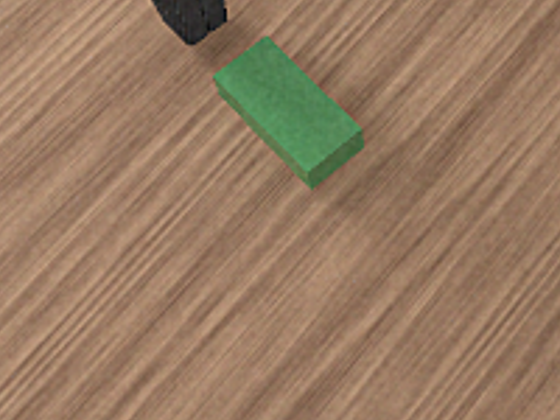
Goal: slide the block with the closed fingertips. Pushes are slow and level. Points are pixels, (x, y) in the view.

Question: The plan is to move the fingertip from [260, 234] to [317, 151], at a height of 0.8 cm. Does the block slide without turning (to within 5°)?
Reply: No
